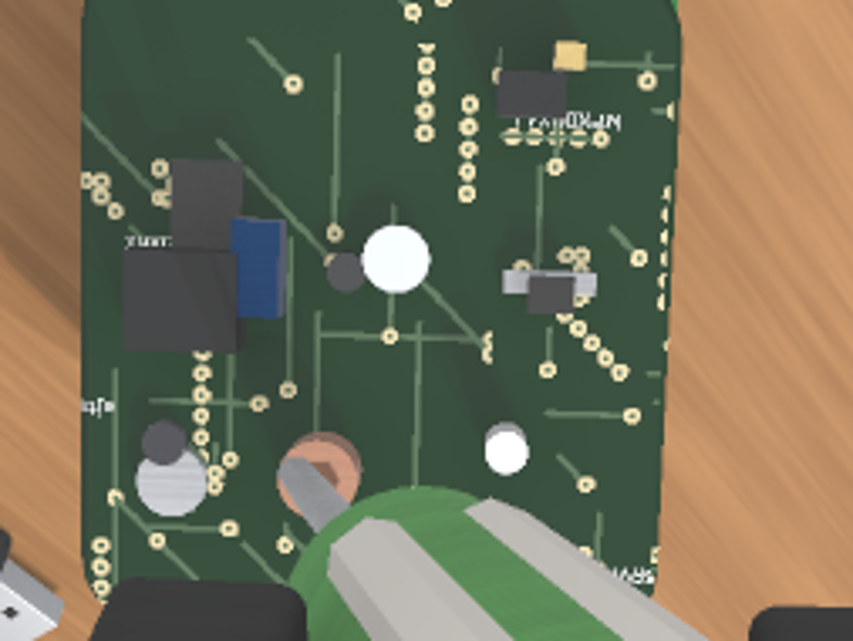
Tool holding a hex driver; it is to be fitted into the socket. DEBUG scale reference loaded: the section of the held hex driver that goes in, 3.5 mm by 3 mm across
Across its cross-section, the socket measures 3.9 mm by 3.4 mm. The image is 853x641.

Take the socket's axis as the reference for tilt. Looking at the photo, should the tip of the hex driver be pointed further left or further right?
It should be pointed further right.

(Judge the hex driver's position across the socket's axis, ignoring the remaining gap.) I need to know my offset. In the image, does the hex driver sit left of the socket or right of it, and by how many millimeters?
Left of it, 2 mm

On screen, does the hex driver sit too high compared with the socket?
Yes
